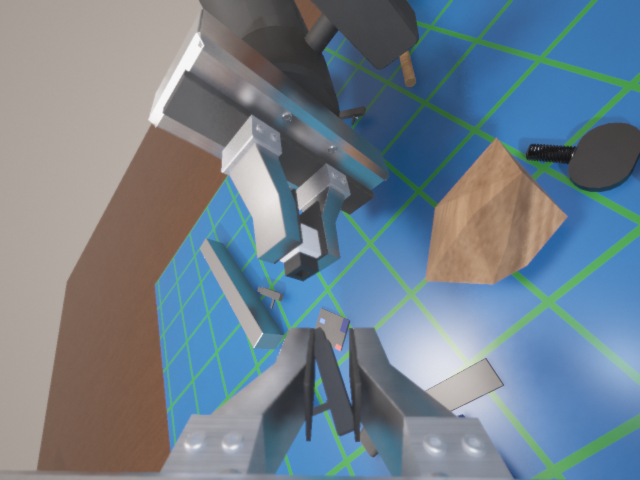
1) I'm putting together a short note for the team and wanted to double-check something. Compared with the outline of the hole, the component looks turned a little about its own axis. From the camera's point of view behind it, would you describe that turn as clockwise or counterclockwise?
Clockwise

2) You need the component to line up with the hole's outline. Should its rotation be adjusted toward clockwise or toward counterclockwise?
It should be adjusted toward counterclockwise.

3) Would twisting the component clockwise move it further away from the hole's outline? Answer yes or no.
Yes

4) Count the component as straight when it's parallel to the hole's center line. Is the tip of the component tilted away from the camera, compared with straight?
Yes

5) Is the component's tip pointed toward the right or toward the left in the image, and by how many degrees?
Toward the left, 9°

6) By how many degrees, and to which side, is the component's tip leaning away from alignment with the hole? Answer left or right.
9 degrees, left

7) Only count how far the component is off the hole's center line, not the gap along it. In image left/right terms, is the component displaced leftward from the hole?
No

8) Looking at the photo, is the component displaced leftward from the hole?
No
